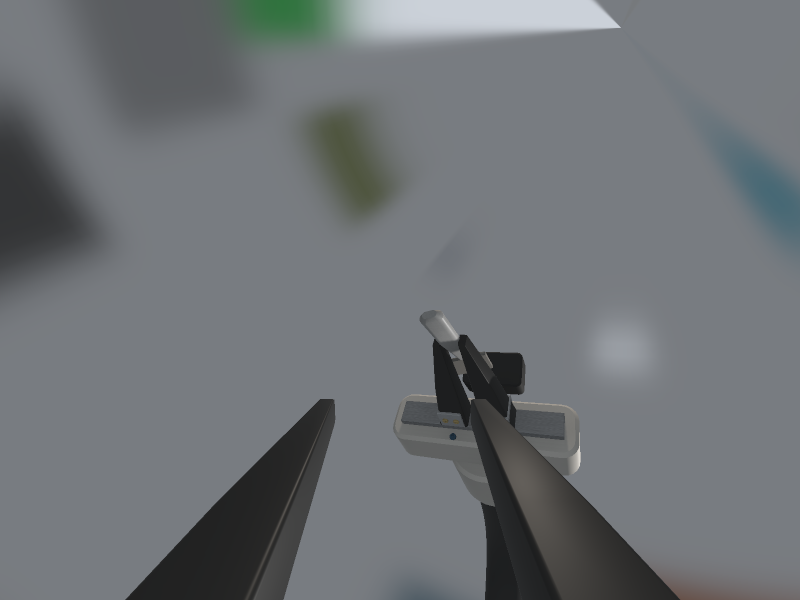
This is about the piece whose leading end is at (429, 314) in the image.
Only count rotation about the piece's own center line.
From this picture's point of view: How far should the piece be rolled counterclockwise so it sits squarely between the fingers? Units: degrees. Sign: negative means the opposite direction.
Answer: -15
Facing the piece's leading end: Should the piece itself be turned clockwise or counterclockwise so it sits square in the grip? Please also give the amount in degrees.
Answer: 15° clockwise
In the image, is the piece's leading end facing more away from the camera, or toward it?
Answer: toward
